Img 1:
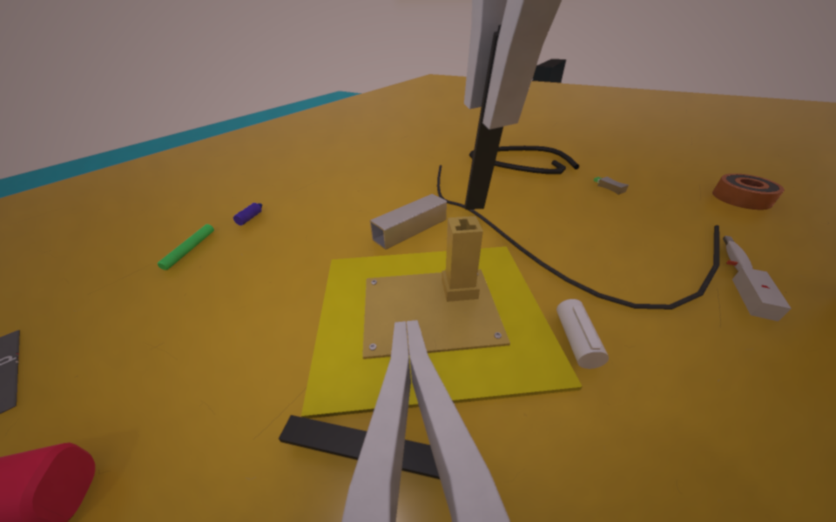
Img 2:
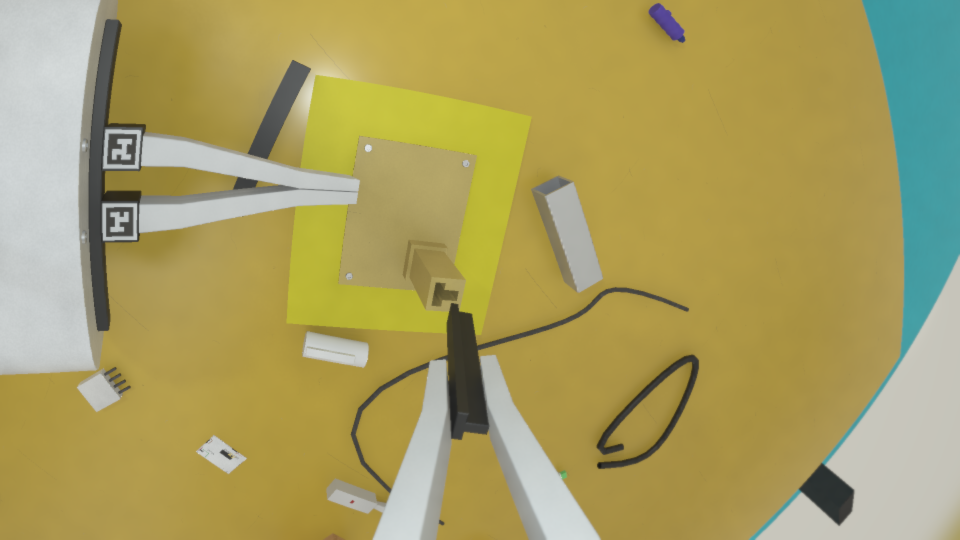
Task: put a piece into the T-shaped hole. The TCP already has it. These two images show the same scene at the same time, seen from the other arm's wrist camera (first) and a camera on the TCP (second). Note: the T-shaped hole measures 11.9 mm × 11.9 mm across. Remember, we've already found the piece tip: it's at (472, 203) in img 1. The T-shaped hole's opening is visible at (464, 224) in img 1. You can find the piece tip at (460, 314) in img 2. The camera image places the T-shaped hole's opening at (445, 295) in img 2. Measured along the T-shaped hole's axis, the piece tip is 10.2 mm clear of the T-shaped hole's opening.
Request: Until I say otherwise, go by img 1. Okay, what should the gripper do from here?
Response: Tilt the piece's back end 4.1° to the left and 13.4° further from the camera, pivoting on its tip. Move the piece 3.4 mm to the left and 6.1 mm nearer to the camera. Then guide it straight in.

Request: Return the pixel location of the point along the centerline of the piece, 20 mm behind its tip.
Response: (478, 173)

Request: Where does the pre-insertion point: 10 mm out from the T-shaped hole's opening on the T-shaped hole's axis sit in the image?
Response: (466, 208)

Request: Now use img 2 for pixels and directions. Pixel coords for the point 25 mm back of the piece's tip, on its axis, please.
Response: (462, 340)

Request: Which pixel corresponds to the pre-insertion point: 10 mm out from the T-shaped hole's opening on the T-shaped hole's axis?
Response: (451, 304)

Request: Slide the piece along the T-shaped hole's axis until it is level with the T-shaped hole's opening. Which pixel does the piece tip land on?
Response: (453, 305)

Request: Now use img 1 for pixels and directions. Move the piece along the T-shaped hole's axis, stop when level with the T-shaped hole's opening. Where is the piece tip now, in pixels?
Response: (471, 219)

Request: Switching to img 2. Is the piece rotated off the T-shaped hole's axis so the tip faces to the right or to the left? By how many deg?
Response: 13.7° right

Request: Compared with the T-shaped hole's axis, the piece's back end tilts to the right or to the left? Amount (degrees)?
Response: 13.7° left

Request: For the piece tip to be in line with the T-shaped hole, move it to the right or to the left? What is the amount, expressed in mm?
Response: 3.8 mm left
